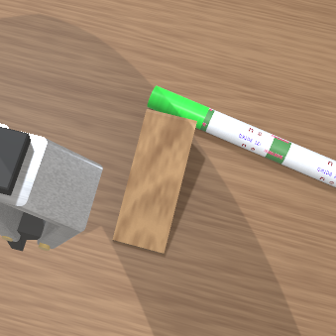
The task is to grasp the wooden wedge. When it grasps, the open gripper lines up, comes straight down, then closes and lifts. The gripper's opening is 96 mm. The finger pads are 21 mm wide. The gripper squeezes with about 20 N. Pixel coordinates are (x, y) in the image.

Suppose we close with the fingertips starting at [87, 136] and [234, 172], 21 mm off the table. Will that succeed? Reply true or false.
true
